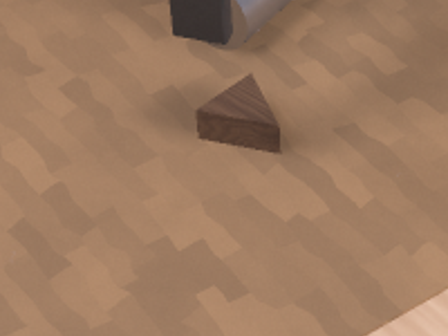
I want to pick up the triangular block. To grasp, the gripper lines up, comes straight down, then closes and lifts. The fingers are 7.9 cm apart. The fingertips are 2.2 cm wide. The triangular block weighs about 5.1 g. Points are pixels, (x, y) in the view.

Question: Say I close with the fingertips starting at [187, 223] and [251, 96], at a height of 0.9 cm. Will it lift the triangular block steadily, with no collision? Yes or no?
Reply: No
